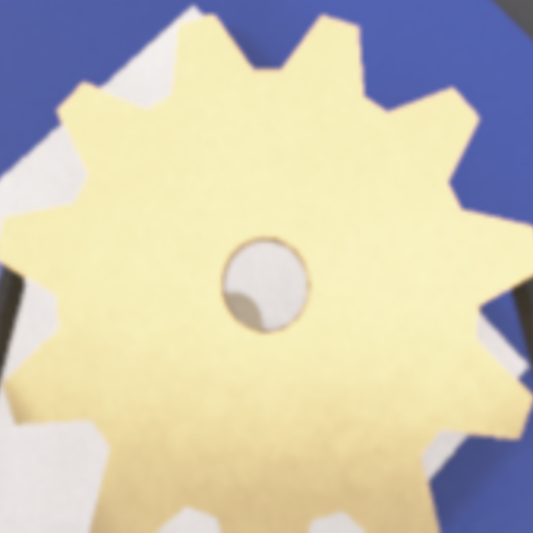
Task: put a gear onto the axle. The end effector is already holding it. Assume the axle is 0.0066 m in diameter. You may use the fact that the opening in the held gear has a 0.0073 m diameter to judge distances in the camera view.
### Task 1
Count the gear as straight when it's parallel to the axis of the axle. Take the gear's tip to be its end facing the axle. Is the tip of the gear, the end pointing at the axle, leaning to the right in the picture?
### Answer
Yes

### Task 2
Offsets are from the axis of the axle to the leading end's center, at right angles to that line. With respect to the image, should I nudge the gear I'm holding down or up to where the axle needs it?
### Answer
down

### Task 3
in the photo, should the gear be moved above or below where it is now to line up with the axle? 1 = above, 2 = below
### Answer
2

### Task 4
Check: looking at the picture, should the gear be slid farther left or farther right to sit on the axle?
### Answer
Farther left

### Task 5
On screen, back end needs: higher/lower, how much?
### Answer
Higher, 3°

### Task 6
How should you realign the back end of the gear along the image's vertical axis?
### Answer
Tilt it up

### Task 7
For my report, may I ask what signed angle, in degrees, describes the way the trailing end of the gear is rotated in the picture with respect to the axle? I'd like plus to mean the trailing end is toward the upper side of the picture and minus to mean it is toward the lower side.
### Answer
-3°
